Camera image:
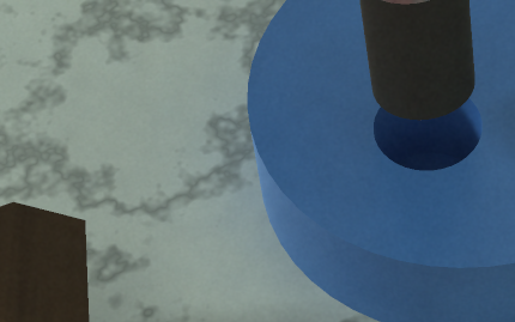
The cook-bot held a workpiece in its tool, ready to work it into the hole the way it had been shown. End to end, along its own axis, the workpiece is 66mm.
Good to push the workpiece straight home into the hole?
No. Swing the workpiece's top 3° right and 7° towards the camera, pivoting on its lower end. Move the workpiece 2 mm towards the camera. Then slide it straight in.
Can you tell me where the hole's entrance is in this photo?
(427, 126)
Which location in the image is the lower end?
(423, 84)
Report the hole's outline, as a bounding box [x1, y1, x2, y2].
[373, 84, 482, 170]
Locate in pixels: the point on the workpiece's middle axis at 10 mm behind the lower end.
(419, 42)
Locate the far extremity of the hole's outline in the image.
(425, 84)
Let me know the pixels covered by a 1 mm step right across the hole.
5.5
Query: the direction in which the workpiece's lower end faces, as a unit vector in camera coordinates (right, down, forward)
[0.11, 0.60, 0.79]
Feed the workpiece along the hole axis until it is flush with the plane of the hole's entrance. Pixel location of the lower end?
(425, 119)
